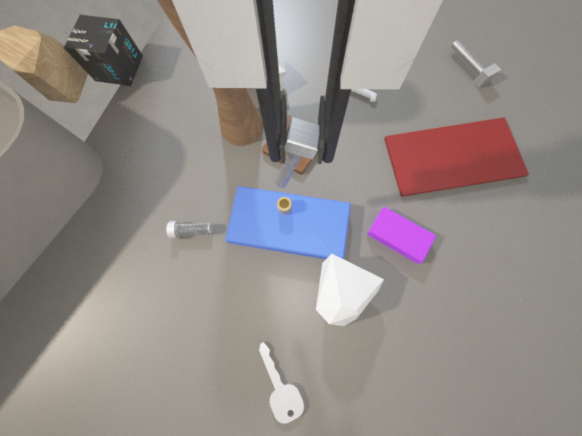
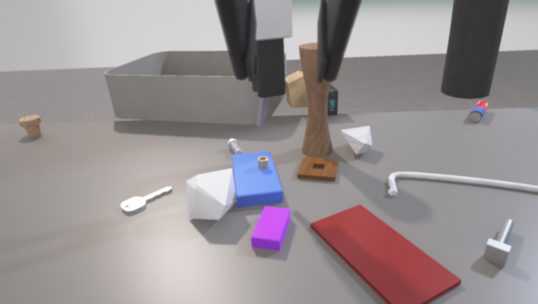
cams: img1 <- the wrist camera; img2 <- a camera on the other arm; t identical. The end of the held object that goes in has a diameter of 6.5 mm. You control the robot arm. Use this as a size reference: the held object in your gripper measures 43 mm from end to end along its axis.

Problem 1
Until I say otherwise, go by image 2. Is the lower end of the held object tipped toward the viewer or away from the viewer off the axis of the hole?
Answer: Away
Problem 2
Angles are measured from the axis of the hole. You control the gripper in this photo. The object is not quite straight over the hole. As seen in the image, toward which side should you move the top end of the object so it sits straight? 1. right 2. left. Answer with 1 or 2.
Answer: 2
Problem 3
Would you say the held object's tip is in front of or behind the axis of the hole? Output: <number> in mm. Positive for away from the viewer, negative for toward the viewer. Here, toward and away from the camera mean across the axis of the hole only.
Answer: 0.0
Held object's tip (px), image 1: [281, 182]
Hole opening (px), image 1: [284, 203]
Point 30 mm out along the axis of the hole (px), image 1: [281, 186]
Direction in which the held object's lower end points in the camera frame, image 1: [-0.25, 0.36, 0.90]
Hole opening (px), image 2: [262, 158]
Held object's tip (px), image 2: [260, 124]
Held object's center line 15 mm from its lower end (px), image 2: [262, 110]
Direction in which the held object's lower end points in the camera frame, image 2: [-0.14, 0.76, 0.63]
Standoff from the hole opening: 35.5 mm
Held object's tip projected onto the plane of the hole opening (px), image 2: [262, 158]
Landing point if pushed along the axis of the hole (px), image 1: [284, 203]
